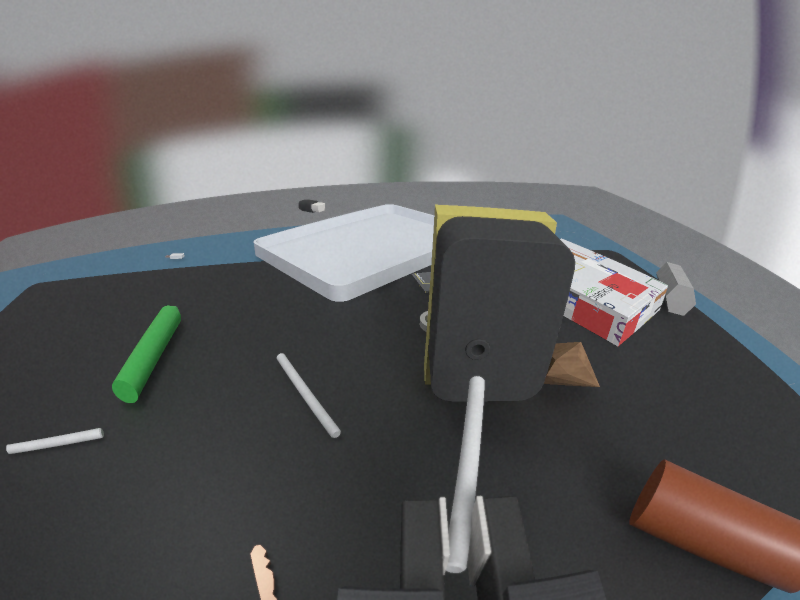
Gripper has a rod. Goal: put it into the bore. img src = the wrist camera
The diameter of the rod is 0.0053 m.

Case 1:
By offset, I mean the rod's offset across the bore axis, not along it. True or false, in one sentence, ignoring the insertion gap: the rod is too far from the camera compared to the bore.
False, it is not too far from the camera.
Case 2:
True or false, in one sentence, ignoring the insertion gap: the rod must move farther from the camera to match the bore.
True, it must move farther from the camera.
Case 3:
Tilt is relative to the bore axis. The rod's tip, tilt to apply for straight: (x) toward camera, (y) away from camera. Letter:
x
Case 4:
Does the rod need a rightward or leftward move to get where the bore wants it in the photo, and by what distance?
Rightward, 2.9 mm
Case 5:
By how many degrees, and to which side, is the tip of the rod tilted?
10° to the right
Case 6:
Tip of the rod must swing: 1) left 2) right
1
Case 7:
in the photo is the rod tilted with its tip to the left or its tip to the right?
right
